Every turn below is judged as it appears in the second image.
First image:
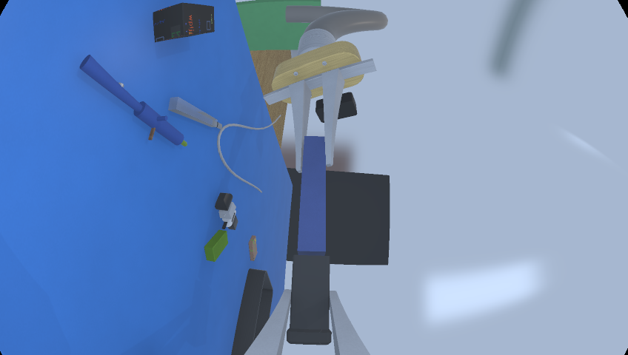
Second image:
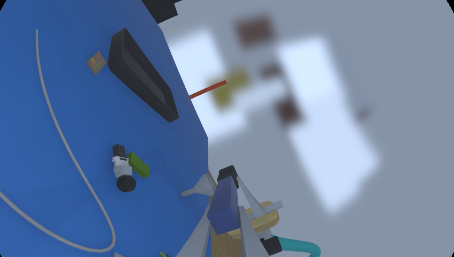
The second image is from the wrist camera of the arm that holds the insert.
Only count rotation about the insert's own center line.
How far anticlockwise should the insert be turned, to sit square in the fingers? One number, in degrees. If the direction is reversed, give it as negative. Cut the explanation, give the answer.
-25
